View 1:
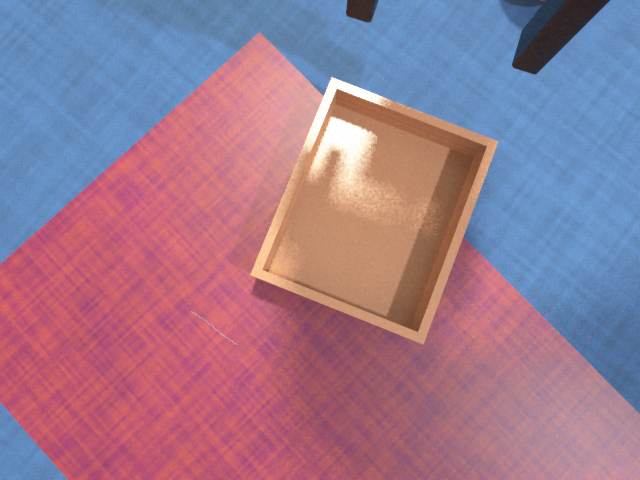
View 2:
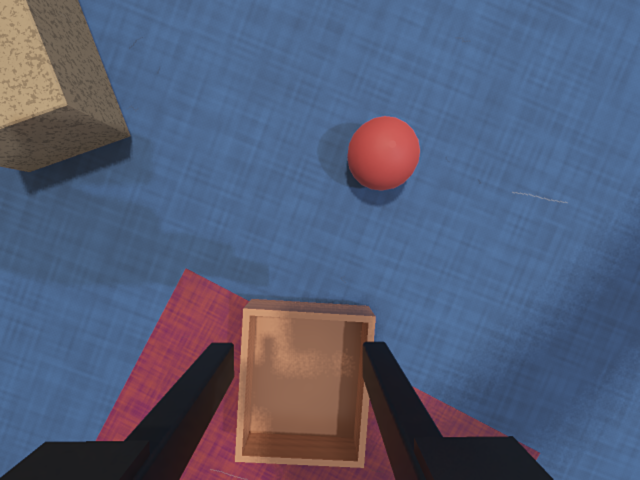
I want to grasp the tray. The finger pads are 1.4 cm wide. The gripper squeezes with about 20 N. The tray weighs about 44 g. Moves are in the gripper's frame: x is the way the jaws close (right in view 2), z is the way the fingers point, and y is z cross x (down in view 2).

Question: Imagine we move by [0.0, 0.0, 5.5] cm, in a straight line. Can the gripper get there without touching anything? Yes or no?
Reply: Yes

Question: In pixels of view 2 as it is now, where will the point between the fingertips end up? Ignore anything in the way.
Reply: [304, 312]

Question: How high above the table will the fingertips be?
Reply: 3.0 cm

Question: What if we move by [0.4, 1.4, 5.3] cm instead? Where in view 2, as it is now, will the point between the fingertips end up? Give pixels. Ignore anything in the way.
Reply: [311, 337]

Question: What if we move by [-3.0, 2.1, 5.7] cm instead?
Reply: [252, 346]

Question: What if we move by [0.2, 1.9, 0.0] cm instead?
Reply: [305, 409]

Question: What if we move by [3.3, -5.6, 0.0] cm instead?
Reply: [390, 209]

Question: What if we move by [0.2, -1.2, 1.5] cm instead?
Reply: [306, 314]

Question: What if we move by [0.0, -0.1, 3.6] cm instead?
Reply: [303, 322]

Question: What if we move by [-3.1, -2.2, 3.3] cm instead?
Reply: [238, 281]

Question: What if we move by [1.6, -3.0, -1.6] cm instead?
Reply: [346, 288]
